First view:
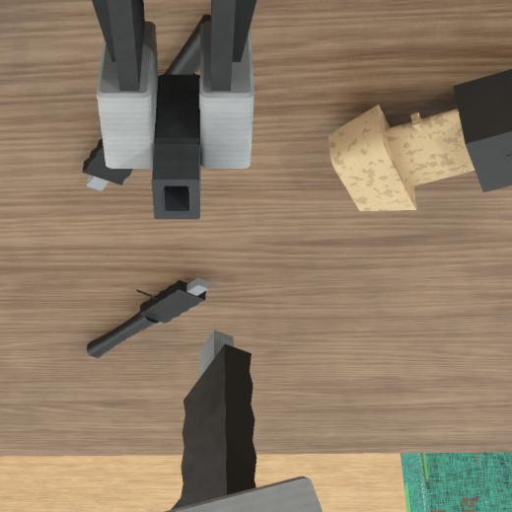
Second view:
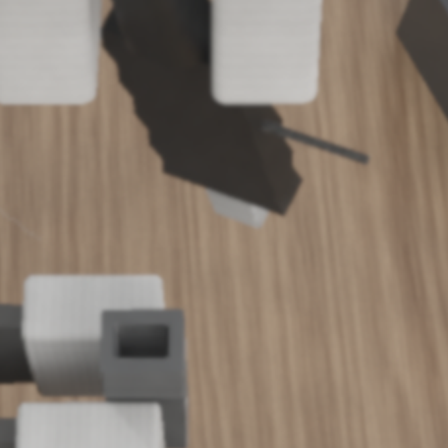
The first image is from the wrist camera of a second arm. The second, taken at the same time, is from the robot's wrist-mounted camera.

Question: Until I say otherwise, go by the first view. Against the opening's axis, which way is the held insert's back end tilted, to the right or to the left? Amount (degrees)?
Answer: 0°
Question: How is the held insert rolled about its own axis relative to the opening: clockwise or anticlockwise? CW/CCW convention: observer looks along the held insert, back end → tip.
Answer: clockwise
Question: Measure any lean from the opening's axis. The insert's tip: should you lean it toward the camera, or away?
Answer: toward
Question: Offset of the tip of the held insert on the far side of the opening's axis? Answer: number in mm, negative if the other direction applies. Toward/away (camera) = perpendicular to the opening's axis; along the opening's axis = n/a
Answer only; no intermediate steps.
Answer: 10.1
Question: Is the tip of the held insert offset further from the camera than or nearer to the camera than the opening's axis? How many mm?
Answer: further, 10.1 mm
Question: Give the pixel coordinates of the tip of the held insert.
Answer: [216, 343]
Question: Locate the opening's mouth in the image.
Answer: [176, 200]
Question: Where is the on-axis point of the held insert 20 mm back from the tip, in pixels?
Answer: [216, 461]
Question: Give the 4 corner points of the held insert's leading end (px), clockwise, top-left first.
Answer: [214, 329], [234, 336], [218, 357], [198, 350]
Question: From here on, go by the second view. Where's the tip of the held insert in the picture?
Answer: [244, 207]
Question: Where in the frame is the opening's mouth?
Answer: [142, 340]
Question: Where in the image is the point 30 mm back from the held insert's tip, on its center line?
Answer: [175, 38]
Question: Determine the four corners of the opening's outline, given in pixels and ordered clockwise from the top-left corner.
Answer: [116, 323], [169, 323], [168, 357], [115, 357]
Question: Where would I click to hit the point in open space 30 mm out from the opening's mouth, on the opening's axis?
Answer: [128, 205]
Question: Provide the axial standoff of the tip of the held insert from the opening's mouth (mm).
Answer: 18.1 mm
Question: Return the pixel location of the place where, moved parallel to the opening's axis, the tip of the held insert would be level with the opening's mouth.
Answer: [242, 287]
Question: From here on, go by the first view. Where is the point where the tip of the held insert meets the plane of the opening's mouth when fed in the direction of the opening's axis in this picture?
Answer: [215, 245]
